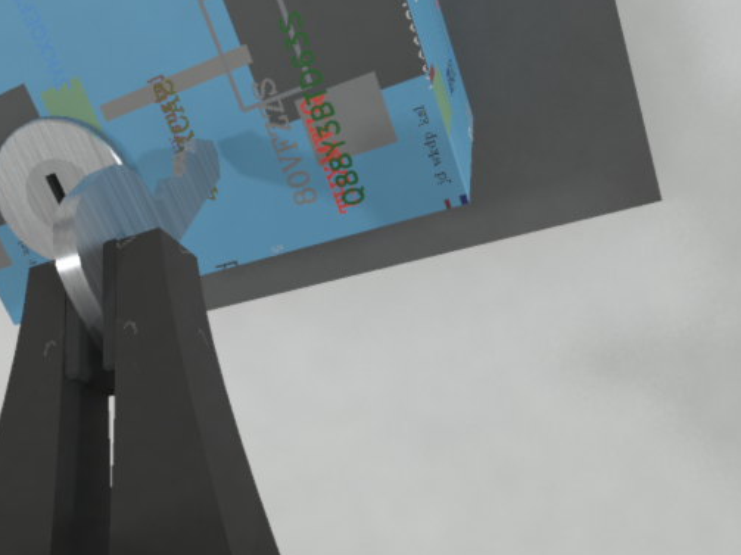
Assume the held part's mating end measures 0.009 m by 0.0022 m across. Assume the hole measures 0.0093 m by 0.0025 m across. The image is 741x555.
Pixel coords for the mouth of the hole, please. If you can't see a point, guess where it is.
(60, 195)

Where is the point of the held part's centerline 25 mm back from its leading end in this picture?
(166, 209)

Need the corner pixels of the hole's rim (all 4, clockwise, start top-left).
(44, 176), (55, 172), (75, 215), (65, 218)

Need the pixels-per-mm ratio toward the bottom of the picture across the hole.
4.8

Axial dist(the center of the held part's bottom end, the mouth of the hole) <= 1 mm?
yes

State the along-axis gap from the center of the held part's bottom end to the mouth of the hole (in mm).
0.2 mm

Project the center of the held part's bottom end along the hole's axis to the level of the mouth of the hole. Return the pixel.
(209, 148)

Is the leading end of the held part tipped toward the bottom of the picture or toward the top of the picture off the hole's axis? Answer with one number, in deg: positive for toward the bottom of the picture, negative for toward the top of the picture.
-3.1

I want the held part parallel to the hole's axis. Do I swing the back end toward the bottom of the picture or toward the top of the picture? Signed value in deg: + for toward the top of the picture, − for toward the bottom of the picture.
3.1

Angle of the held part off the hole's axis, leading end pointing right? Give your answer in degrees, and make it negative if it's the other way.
-1.5

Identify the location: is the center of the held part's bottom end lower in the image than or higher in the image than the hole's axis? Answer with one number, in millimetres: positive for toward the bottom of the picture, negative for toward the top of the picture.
-13.3

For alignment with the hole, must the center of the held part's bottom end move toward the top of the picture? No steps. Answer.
no

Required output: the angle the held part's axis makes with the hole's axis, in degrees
3.4°
